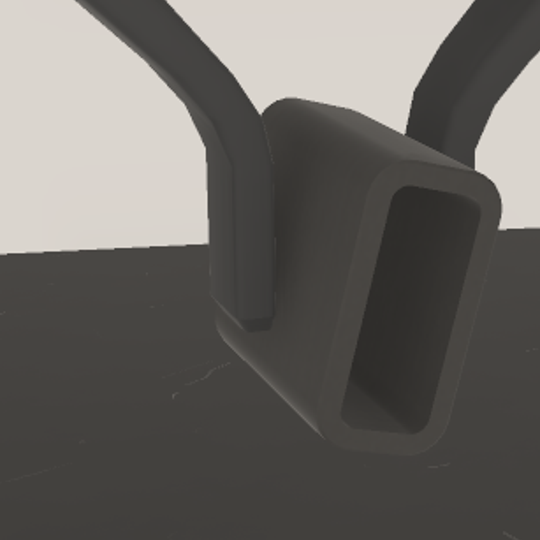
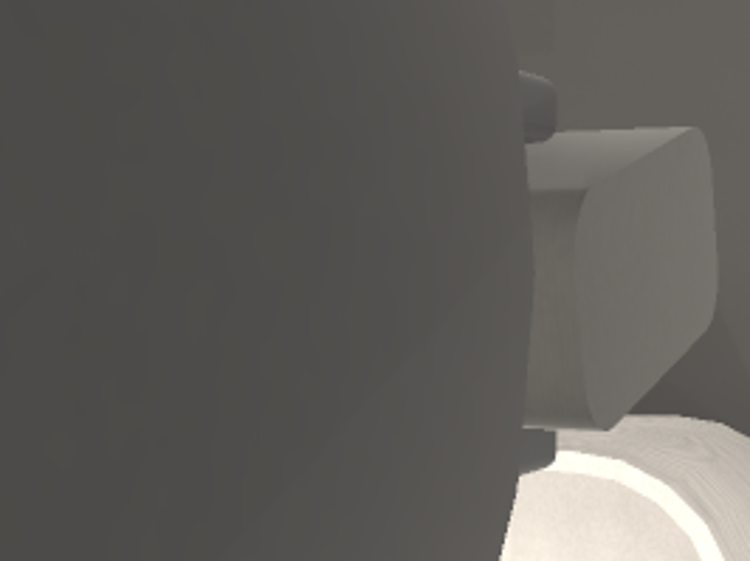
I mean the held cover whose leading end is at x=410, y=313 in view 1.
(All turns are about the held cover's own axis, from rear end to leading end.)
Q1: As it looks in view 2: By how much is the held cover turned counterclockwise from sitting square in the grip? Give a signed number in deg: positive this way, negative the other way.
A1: 13.9
